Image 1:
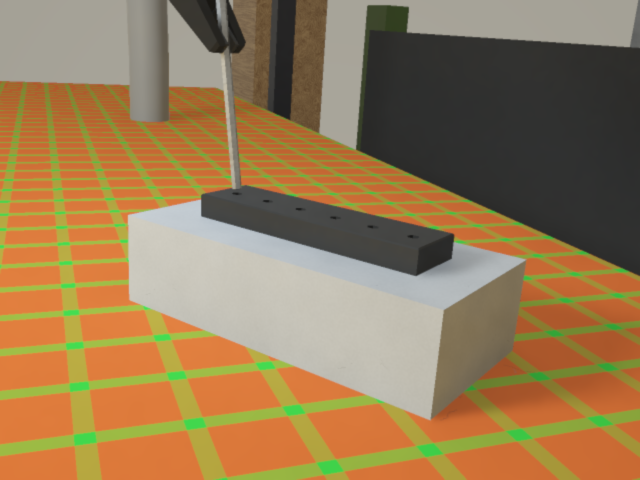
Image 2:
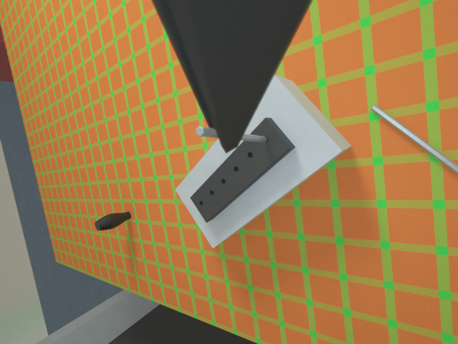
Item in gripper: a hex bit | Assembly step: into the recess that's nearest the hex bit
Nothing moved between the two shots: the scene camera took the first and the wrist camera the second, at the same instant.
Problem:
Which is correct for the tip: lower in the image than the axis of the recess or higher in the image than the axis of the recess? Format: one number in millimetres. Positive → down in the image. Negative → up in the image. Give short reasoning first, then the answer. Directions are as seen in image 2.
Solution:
Tip at (264, 139), recess at (265, 139)
Gap along the axis ≈ 1.9 mm
Pushed straight in, it lands at (265, 139)
Its miss has a component of 0.1 px up in the image
Scale that way ≈ 1.47 px/mm
Offset = 0.1 / 1.47 = 0.1 mm
So: -0.1
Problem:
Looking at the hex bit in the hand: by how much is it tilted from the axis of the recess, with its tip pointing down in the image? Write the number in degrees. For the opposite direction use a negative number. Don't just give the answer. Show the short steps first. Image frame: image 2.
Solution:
Tip at (264, 139)
50 mm back along its center line: (232, 135)
If it were straight, that would be at (220, 145)
The difference has a component of 8.4 px up in the image
At about 2.02 px/mm, that's 8.4 / 2.02 = 4.2 mm
Its rear end leans asin(4.2 / 50) = 5° that way, so its tip points down in the image
So: +5
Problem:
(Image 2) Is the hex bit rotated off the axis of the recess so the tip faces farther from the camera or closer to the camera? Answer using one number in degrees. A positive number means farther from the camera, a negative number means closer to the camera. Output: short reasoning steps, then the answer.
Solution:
If it were straight, the hex bit would be seen about 27° from end-on
It's seen about 19° from end-on
Its rear end leans 27 - 19 = 8° closer to the camera, so its tip points farther from the camera
So: +8
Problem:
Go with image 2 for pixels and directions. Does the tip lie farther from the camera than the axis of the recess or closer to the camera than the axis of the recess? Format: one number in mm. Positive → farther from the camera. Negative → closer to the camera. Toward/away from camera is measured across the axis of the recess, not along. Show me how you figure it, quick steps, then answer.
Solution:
Image 2: tip at (264, 139), recess at (265, 139)
Image 1: tip at (237, 189), recess at (237, 193)
Let g be the gap along the axis, d the offset away from image 2's camera, and s the offset downward in image 2
s ≈ 0.0 mm
In image 2 it looks 0.8 mm out along the axis: 0.44 g + 0.9 d = 0.8
In image 1 it looks 1.9 mm out along the axis: 0.97 g - 0.22 d + 0.05 s = 1.9
Solving: g = 1.9 mm, d = -0.1 mm
So: -0.1
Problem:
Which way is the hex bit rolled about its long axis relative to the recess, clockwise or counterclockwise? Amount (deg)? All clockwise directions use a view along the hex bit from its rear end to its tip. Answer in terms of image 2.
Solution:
Can't tell exactly from this view: probably between 32° clockwise and 12° counterclockwise. I'd look again from closer, or from another side.
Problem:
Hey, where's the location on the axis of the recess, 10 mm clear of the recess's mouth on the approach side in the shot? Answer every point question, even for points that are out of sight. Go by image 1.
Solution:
(237, 170)
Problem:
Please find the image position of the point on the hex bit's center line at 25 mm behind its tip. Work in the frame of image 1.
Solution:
(231, 128)
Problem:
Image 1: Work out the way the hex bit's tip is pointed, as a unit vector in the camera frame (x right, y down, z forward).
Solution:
[0.06, 0.98, 0.18]
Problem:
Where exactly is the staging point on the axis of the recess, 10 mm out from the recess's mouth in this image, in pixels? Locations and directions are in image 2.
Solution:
(258, 140)
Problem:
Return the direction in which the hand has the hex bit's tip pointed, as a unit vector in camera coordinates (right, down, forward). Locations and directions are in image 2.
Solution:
[0.45, -0.08, 0.89]
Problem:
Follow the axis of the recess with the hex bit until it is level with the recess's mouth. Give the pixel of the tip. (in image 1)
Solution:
(237, 193)
